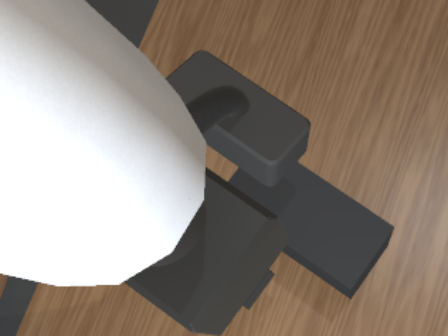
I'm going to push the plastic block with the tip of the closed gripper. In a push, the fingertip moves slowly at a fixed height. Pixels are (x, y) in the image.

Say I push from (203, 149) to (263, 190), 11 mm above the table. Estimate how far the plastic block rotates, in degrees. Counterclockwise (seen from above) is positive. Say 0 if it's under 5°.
0
